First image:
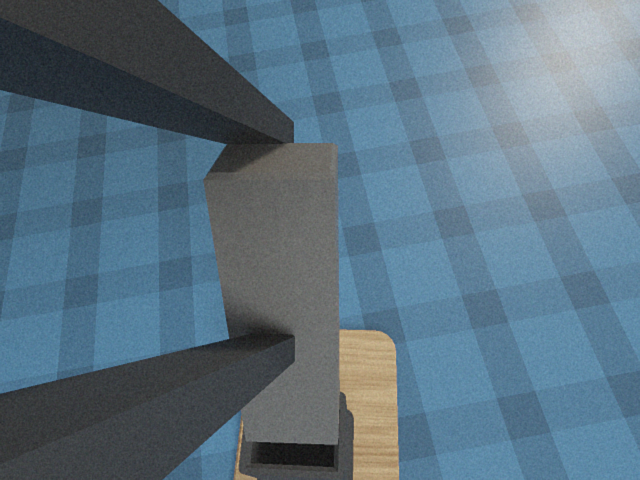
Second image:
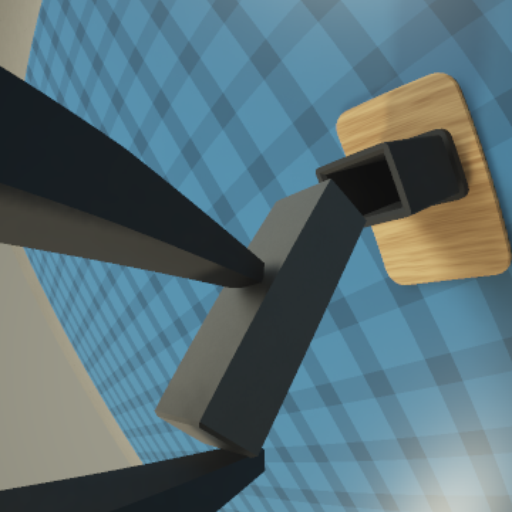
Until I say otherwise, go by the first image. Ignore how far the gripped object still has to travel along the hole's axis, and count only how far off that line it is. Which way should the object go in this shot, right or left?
It should go left.
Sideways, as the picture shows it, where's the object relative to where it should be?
Too far right
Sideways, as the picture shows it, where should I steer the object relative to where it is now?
Further left
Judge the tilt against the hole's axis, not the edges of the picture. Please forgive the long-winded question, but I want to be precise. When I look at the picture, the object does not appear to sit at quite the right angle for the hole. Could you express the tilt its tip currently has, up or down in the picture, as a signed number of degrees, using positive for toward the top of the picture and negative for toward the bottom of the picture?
-30.1°
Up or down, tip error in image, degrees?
Down 30.1°
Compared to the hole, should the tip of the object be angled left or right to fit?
Right.
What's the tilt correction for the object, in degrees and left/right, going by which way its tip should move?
1.8° right
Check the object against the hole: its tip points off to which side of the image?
Left
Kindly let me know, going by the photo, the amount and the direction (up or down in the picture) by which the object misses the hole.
Up, 1.0 mm
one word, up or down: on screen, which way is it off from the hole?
up
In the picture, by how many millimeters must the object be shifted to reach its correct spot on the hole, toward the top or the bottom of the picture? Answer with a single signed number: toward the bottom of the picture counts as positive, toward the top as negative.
+1.0 mm
